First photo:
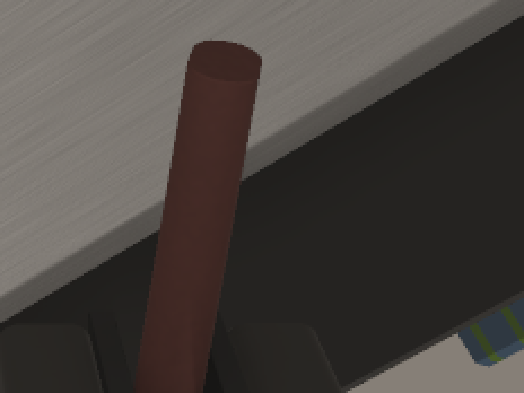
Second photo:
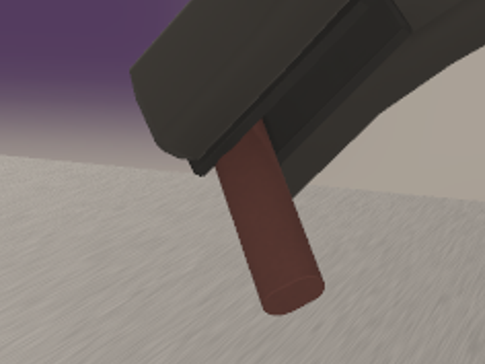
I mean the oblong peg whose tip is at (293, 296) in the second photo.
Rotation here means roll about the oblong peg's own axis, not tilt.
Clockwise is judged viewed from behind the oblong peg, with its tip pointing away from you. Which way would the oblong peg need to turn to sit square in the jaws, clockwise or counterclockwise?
clockwise
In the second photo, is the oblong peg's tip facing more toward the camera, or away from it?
toward
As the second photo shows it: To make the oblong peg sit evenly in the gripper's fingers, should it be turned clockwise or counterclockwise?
counterclockwise
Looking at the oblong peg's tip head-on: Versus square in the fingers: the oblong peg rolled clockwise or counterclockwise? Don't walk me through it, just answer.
clockwise
